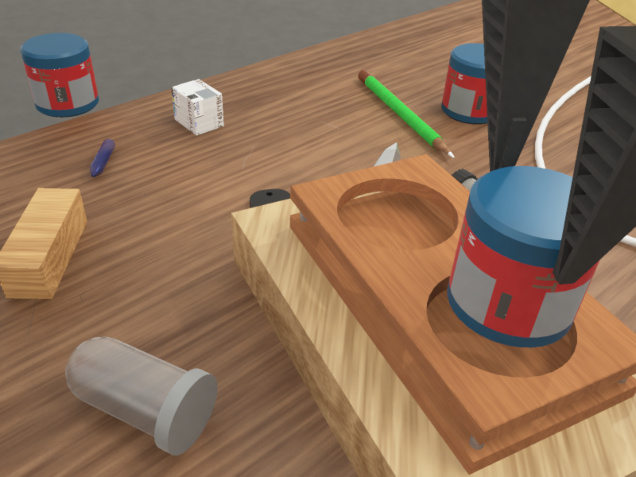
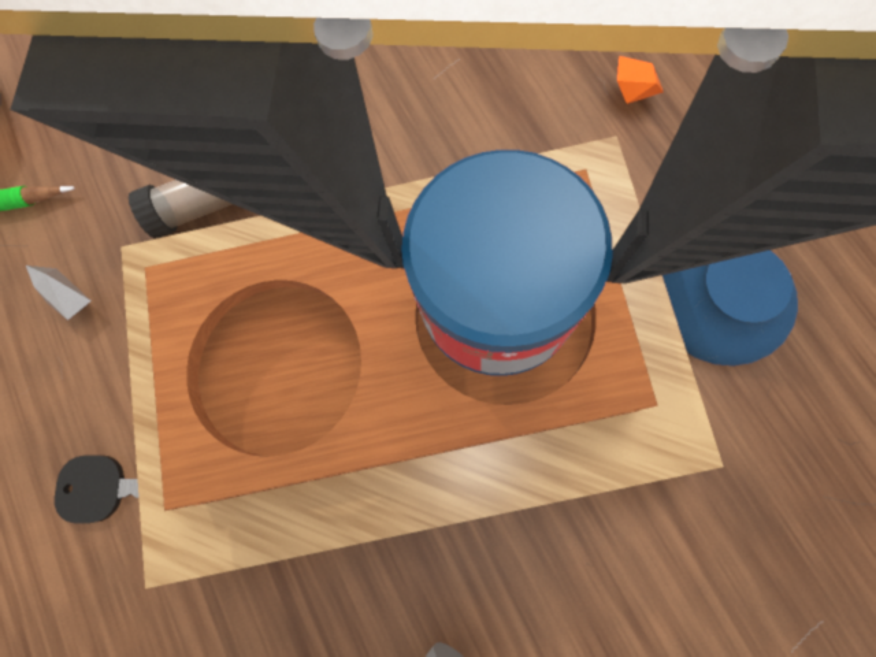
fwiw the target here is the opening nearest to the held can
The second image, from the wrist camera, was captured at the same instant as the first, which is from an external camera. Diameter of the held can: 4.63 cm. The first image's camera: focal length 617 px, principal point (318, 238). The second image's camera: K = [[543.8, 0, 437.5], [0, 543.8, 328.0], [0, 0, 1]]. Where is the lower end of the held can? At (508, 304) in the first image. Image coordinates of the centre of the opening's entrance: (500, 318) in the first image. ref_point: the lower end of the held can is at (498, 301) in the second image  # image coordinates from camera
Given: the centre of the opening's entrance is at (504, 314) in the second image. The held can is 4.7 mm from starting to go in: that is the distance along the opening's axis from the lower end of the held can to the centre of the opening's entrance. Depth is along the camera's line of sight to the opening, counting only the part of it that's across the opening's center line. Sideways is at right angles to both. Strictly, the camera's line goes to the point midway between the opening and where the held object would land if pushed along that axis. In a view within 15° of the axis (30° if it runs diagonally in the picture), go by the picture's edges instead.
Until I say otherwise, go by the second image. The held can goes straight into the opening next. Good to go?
Yes. It's lined up and straight, so push it straight in.
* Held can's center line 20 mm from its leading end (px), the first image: (521, 264)
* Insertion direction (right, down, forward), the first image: [-0.04, 0.78, 0.62]
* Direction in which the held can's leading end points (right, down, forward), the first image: [-0.04, 0.78, 0.62]
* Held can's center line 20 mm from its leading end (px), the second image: (500, 280)
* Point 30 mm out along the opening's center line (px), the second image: (510, 285)
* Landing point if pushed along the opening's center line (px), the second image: (497, 305)
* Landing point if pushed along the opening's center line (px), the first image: (505, 313)
